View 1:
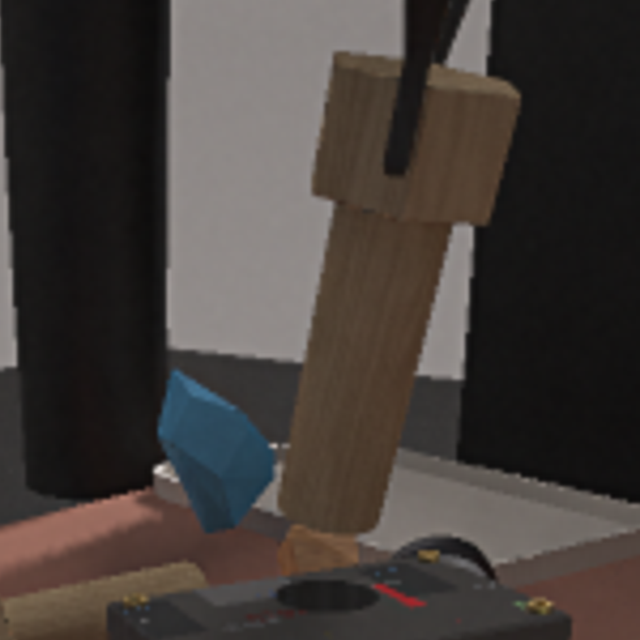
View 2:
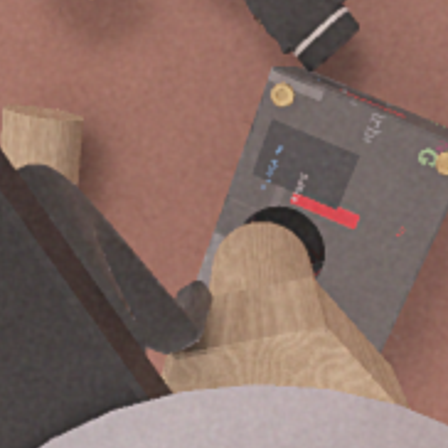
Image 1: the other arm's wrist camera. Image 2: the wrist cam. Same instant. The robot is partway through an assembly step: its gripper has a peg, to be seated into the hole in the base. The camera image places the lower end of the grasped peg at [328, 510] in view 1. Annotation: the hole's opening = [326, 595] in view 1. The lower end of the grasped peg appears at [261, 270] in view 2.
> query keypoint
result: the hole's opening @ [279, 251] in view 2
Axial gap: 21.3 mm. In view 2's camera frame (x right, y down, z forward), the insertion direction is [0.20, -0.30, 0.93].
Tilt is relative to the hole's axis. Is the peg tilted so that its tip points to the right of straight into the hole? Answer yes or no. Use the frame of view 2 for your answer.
no

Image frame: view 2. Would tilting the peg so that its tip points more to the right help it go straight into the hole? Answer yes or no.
yes

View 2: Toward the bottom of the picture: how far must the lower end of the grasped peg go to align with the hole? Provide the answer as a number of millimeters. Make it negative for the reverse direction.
-0.1

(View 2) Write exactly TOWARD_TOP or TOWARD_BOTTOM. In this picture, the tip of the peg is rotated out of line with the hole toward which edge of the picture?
TOWARD_TOP

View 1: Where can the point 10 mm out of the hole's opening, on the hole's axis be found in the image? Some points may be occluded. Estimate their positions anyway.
[327, 556]

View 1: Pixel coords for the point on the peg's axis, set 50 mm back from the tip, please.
[374, 300]

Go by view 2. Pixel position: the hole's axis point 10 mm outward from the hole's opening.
[272, 260]

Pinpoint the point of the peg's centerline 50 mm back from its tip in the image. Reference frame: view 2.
[266, 342]

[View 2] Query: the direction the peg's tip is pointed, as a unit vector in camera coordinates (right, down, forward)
[-0.04, -0.34, 0.94]

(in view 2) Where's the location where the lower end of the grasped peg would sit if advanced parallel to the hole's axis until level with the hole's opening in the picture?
[278, 252]

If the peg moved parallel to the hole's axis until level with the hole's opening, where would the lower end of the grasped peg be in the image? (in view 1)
[325, 595]

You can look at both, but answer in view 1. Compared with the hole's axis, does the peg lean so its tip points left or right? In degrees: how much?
Left, 10°

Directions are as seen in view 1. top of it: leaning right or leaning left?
right
